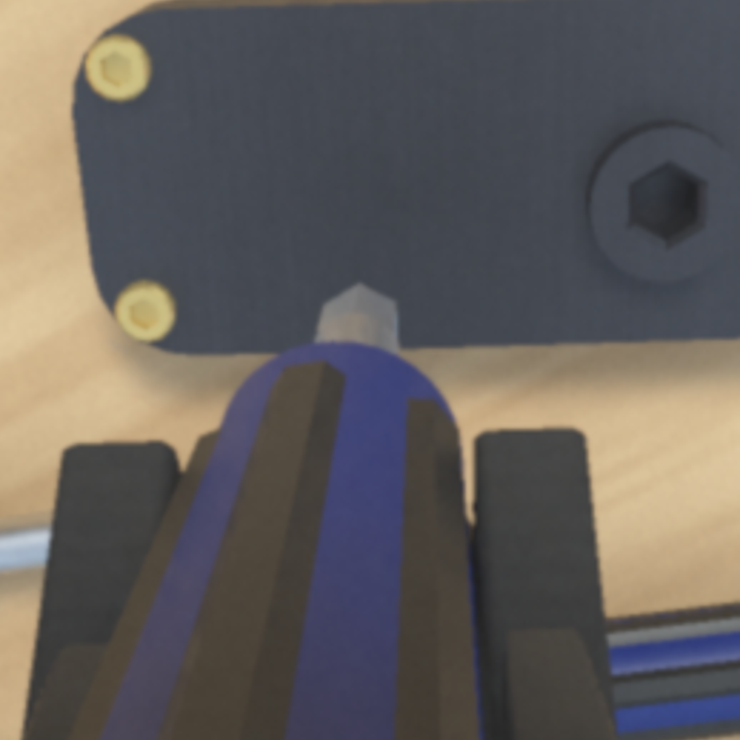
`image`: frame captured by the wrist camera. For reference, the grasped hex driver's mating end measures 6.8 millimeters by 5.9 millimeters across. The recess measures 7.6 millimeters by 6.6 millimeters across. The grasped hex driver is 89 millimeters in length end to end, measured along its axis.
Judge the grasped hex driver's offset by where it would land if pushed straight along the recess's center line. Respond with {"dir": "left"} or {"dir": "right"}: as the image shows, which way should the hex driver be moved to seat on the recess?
{"dir": "right"}

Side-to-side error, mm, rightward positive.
-30 mm

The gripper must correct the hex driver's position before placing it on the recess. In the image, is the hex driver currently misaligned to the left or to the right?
To the left

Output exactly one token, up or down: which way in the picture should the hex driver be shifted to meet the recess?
up

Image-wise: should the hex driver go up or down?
Up

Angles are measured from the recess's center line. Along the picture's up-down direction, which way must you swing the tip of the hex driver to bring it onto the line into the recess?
Upward

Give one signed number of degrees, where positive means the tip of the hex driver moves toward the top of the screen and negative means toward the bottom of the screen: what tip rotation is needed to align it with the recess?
2
